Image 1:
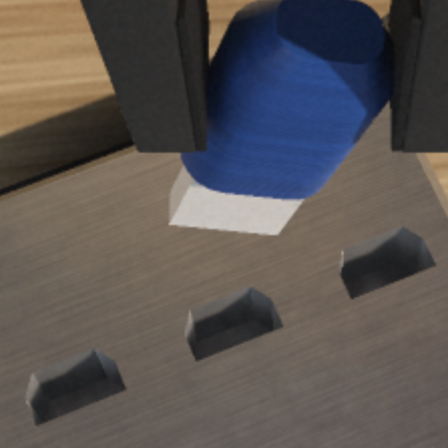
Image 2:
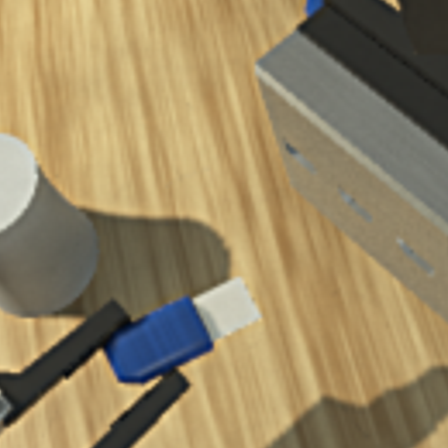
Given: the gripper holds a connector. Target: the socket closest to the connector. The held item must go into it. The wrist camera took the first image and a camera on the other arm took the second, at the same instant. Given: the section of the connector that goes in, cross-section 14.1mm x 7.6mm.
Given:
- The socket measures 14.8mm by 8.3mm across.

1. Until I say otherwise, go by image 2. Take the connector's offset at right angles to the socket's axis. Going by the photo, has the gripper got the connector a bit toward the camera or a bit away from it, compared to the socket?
A bit away from the camera, 1.6 mm.
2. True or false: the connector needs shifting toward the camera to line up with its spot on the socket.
True
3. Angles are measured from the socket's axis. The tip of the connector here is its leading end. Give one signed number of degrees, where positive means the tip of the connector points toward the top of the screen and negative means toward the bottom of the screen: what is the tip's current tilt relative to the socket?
-16
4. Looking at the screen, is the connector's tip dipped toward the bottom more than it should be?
Yes
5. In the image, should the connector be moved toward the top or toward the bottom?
Bottom
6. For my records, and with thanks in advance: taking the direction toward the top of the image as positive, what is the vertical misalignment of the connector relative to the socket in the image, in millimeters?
+1.1 mm
